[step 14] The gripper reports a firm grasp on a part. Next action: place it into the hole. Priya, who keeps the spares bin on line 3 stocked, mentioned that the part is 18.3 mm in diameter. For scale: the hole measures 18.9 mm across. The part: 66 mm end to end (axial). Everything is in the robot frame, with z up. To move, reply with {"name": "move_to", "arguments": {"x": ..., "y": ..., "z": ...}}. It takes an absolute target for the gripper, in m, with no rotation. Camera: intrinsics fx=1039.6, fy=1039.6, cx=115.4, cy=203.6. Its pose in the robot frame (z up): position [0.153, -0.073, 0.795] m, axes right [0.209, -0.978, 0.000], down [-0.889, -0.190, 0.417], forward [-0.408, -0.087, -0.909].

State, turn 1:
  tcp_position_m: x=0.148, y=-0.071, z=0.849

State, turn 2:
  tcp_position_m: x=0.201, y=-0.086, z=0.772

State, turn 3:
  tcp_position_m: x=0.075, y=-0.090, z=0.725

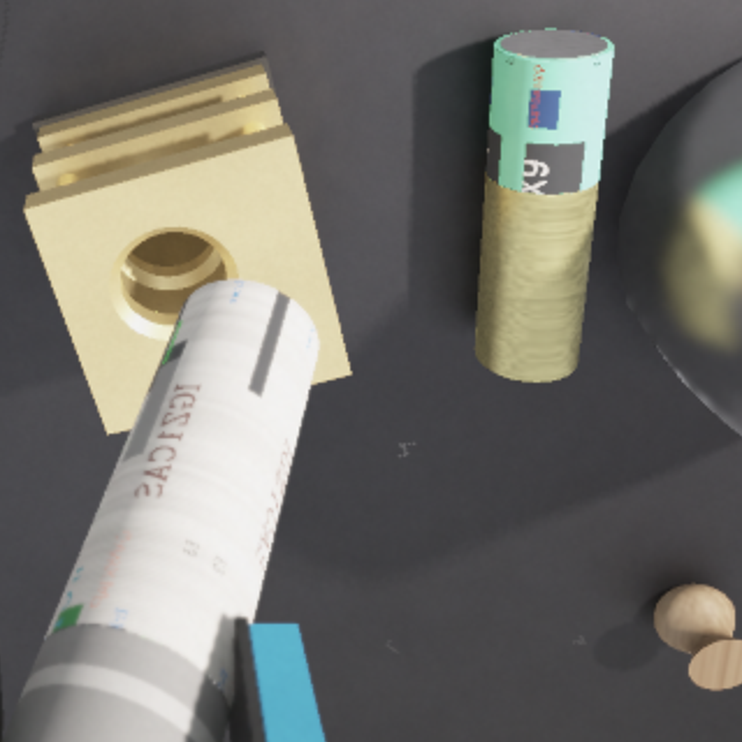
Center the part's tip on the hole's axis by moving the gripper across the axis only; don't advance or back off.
{"name": "move_to", "arguments": {"x": 0.057, "y": -0.087, "z": 0.725}}
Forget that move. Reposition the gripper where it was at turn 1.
{"name": "move_to", "arguments": {"x": 0.148, "y": -0.071, "z": 0.849}}
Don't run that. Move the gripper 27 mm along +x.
{"name": "move_to", "arguments": {"x": 0.102, "y": -0.090, "z": 0.725}}
